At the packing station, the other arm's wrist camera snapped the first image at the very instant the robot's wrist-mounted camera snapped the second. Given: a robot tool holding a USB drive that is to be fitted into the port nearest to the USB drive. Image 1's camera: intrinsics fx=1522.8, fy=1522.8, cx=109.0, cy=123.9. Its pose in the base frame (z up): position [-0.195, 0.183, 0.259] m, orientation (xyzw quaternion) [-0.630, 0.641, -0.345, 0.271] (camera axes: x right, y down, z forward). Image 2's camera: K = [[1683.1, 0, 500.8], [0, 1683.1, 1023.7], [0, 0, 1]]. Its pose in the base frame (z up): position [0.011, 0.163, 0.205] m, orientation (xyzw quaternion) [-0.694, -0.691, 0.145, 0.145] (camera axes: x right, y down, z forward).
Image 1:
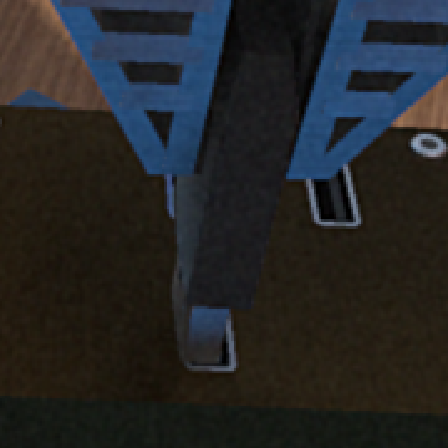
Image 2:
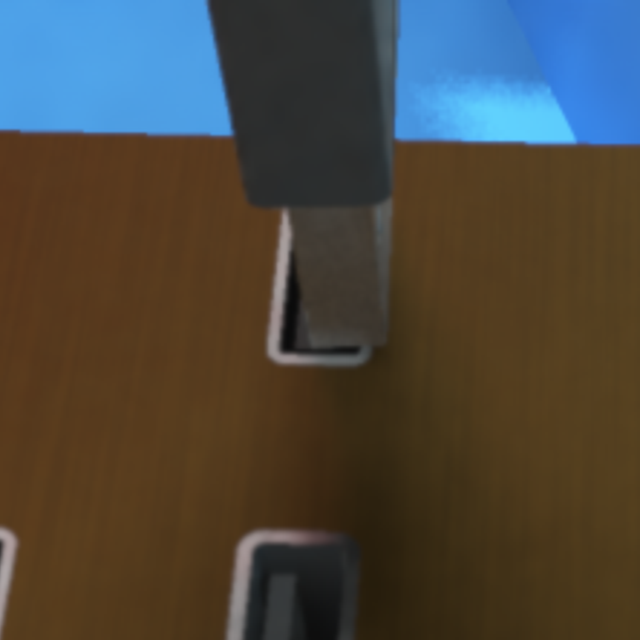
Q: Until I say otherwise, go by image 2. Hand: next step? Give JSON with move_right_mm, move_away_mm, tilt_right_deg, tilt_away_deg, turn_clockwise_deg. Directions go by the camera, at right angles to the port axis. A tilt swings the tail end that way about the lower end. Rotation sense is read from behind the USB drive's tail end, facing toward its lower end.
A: {"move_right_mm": -1.5, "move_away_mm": 0.1, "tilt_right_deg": 2, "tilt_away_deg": -1, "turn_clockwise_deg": 2}
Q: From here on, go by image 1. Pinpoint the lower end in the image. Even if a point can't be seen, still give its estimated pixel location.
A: (193, 326)
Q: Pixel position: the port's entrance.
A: (206, 327)
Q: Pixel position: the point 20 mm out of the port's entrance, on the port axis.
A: (229, 200)
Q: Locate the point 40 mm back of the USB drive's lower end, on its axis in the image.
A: (253, 53)
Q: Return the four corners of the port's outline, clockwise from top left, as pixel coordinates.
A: (182, 290), (222, 291), (231, 367), (189, 365)
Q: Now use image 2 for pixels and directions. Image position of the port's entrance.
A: (326, 278)
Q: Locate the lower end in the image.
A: (352, 274)
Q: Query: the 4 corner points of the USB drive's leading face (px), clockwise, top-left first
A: (318, 203), (392, 201), (386, 348), (309, 350)
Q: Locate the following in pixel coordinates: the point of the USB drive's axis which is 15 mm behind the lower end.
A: (319, 37)
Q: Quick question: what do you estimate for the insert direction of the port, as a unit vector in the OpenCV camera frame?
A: [0.00, 0.40, 0.92]
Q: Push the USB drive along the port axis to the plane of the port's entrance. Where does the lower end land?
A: (352, 277)
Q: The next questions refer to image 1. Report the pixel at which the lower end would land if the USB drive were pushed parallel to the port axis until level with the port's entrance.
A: (193, 327)
